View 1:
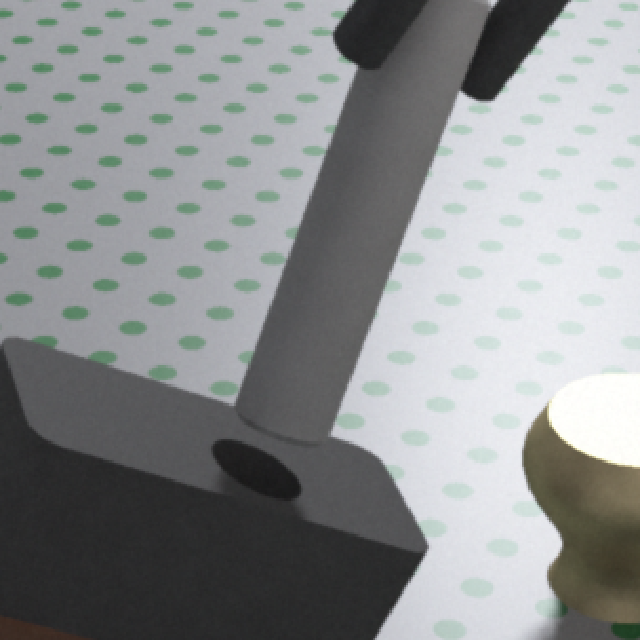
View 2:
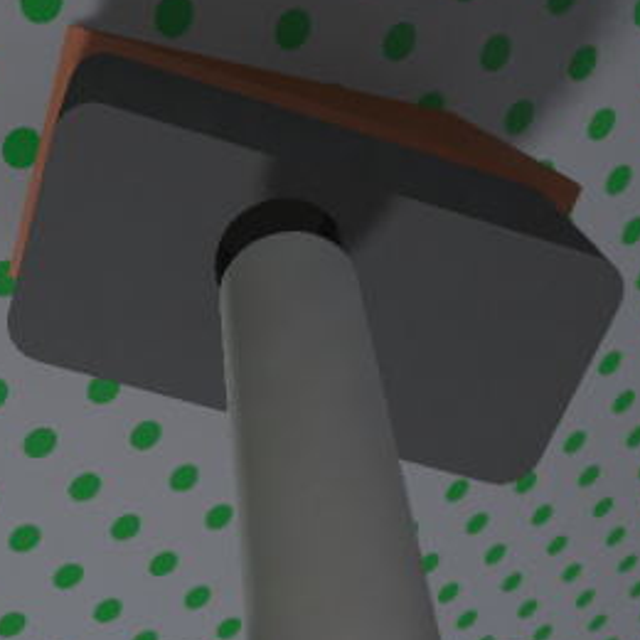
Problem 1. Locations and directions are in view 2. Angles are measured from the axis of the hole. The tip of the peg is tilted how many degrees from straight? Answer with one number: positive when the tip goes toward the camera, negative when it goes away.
+11°

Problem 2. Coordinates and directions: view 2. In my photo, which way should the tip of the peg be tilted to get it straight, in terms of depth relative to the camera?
Away from the camera

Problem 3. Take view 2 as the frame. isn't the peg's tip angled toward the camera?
yes

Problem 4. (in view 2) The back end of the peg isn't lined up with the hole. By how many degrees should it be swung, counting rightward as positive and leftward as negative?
+3°

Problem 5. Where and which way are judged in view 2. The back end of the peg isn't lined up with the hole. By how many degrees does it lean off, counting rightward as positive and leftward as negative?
-3°

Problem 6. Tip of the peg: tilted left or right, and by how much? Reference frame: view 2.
Right by 3°
